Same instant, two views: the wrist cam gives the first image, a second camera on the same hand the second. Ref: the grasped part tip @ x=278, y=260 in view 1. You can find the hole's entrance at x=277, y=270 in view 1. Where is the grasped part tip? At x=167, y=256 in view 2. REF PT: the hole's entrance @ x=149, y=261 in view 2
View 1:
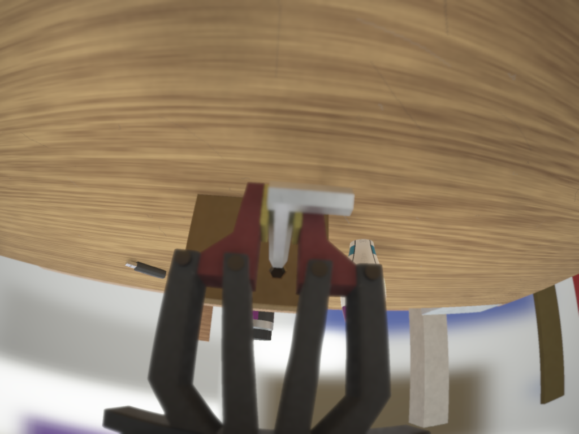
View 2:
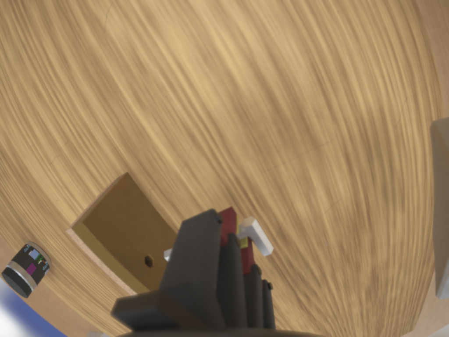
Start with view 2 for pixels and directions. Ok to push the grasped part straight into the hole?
Yes. It's lined up and straight, so guide it straight in.
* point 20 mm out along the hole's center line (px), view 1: x=278, y=257
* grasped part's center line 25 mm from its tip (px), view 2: x=199, y=245
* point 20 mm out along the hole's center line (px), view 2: x=172, y=254
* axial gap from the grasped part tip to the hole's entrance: 16.1 mm
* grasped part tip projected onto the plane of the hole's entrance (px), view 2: x=149, y=261
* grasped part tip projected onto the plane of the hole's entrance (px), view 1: x=277, y=270
